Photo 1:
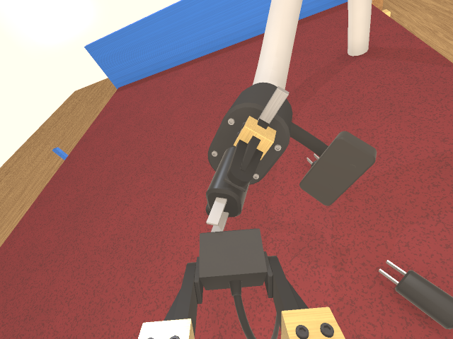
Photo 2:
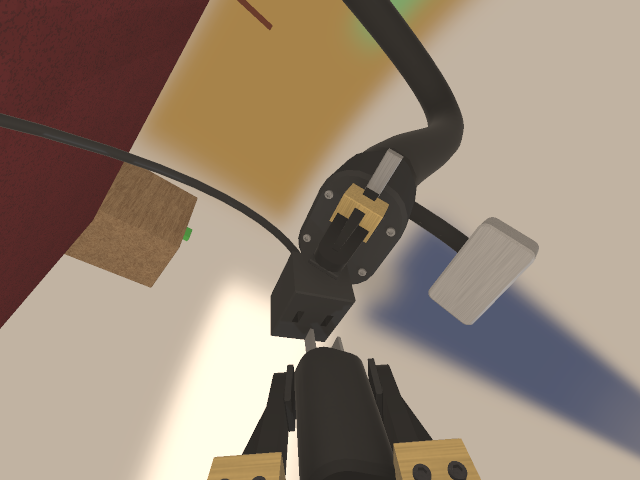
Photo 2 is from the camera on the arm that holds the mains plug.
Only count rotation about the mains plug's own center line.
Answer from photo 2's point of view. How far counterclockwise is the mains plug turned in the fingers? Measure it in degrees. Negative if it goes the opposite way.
-28
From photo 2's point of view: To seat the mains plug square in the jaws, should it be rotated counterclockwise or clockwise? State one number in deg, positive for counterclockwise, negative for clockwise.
28
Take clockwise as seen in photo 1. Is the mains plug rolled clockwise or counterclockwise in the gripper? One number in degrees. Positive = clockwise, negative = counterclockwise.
-28
